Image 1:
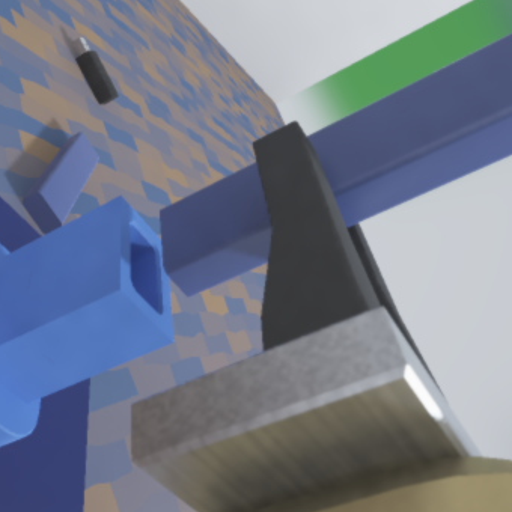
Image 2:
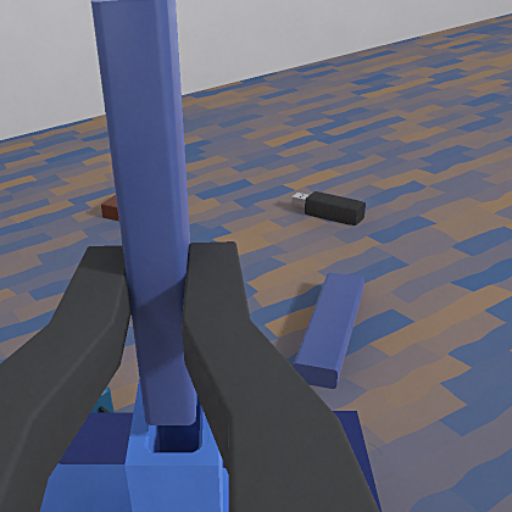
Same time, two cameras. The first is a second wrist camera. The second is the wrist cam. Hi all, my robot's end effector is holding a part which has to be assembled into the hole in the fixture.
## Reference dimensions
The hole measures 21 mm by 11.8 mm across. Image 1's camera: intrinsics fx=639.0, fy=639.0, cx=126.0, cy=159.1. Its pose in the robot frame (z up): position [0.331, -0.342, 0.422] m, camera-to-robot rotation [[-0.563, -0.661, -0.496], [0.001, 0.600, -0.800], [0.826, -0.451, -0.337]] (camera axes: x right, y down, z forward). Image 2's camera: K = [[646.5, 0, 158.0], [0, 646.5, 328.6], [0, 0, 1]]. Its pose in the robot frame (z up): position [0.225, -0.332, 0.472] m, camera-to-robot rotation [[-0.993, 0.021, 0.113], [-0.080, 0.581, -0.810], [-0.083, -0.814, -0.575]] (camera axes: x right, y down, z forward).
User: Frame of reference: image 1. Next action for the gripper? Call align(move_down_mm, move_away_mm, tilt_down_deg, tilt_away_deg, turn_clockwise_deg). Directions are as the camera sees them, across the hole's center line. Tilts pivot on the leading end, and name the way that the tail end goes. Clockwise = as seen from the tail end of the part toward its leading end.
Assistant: align(0.0, 0.1, 0, 0, 0)
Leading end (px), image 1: (174, 252)
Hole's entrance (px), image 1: (146, 265)
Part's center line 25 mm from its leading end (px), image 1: (273, 205)
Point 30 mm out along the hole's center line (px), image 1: (262, 210)
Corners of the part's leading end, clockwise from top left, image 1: (159, 206), (184, 235), (190, 301), (163, 270)
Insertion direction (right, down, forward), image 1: [-0.83, 0.45, 0.34]
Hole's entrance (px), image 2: (175, 418)
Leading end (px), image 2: (172, 394)
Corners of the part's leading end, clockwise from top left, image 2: (152, 367), (198, 366), (195, 425), (144, 425)
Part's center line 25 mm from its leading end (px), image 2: (164, 305)
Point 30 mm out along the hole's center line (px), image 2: (165, 315)
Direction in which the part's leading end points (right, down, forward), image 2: [0.08, 0.81, 0.58]
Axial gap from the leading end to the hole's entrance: 0.78 cm
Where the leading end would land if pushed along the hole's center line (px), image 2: (174, 418)
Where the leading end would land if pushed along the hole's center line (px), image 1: (145, 265)
